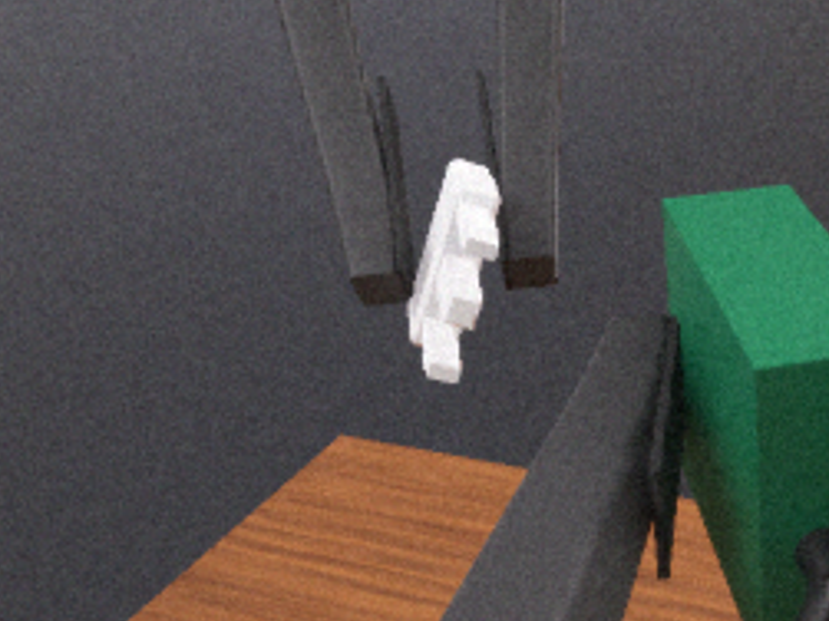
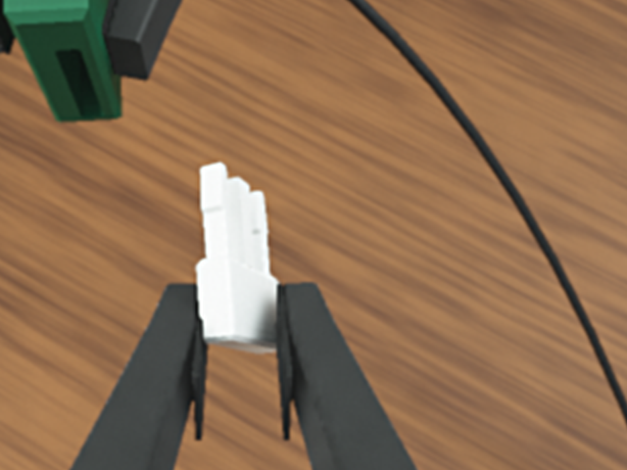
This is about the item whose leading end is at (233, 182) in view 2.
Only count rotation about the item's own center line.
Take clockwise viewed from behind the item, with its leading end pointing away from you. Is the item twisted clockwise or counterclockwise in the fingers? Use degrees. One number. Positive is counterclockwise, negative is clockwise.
24.2
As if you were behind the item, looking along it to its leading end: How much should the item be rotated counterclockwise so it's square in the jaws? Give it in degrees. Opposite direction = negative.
-24.2
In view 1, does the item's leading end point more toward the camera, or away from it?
Toward
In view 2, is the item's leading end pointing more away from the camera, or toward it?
Away
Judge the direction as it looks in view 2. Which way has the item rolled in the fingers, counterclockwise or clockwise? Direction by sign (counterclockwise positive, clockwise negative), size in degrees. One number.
24.2
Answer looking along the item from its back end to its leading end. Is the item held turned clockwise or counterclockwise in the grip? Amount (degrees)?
Counterclockwise, 24.2 degrees
